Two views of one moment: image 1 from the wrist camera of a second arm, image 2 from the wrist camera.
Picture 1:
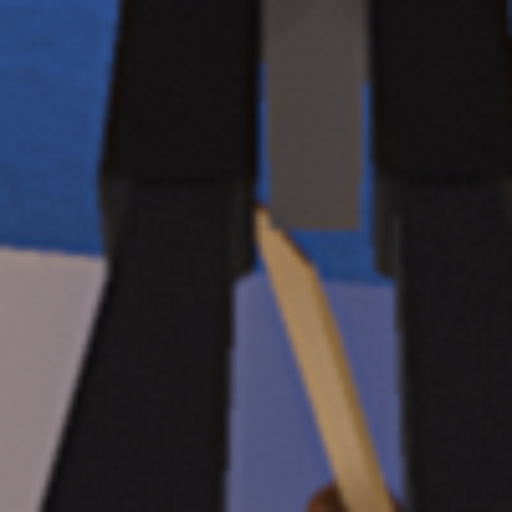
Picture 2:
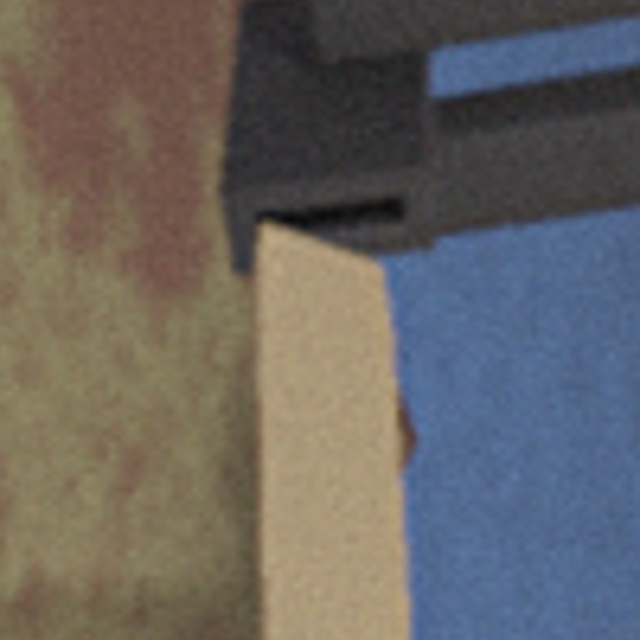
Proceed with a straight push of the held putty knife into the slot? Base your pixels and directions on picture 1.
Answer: No. Tilt the held putty knife's tail end 11° left, pivoting on its tip. Twist it 31° counterclockwise, as seen from its tail end. Move the held putty knife 3 mm right. Then guide it straight in.
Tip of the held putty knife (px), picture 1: (279, 227)
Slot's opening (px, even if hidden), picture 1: (315, 147)
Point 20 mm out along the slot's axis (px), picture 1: (315, 299)
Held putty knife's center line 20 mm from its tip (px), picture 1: (324, 369)
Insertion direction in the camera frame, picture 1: [0.00, -0.74, -0.67]
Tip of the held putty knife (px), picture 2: (320, 246)
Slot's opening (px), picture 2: (327, 221)
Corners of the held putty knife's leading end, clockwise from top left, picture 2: (261, 222), (381, 264), (378, 270), (258, 228)
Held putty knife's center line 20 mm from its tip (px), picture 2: (327, 428)
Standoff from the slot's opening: 10 mm
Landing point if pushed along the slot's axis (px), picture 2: (323, 185)
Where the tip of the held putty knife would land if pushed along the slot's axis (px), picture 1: (278, 148)
